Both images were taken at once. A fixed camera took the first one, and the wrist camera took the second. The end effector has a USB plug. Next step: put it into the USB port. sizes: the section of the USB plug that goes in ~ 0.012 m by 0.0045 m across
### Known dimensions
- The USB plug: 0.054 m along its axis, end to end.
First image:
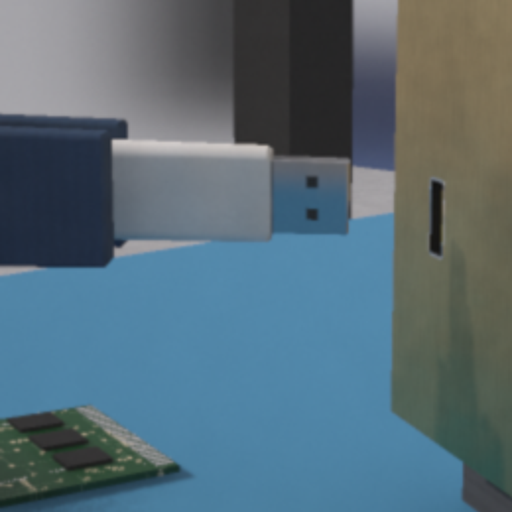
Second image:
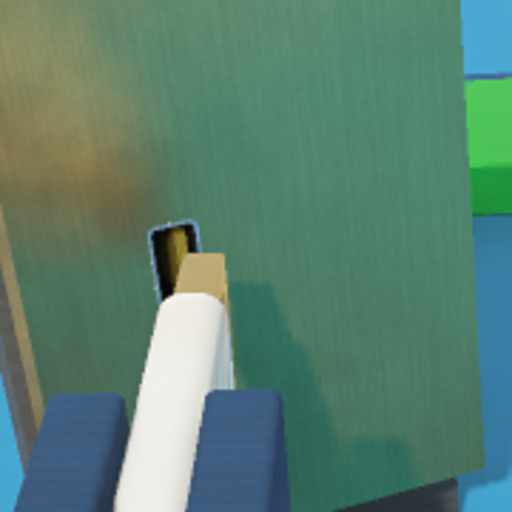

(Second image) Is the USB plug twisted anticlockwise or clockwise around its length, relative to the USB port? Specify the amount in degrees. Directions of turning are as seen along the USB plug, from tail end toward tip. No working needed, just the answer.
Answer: Clockwise, 2°
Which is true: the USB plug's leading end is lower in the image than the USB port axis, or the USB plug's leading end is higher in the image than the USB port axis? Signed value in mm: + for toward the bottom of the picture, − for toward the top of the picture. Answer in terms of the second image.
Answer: -4.1
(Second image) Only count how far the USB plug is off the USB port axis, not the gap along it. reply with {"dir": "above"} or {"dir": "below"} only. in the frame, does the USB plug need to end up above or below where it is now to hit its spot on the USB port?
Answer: {"dir": "below"}
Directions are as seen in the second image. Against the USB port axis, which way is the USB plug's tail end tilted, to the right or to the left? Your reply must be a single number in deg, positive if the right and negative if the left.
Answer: -21
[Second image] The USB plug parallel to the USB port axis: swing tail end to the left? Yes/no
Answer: No
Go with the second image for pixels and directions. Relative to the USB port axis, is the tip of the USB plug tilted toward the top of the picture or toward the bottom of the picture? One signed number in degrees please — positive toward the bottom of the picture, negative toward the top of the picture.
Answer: -1
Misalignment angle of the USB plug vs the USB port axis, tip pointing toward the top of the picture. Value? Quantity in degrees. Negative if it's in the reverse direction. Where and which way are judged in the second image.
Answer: 1
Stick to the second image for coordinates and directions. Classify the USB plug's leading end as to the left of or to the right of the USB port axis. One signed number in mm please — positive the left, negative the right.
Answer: 0.5
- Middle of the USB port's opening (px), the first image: (436,218)
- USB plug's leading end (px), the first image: (349,196)
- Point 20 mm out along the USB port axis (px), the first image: (321,222)
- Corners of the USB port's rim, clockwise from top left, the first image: (431,179), (444,183), (442,257), (429,252)
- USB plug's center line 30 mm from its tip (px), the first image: (151,190)
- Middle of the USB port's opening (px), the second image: (179,274)
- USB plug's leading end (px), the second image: (208,300)
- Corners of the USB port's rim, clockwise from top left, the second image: (150,231), (193,221), (207,316), (165,326)
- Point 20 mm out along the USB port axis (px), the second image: (226,351)
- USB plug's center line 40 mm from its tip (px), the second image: (169,510)
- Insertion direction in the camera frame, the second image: [-0.38, -0.49, 0.78]
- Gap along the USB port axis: 15.4 mm
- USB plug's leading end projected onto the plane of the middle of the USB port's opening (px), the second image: (172,244)
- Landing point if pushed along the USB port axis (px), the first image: (436,194)
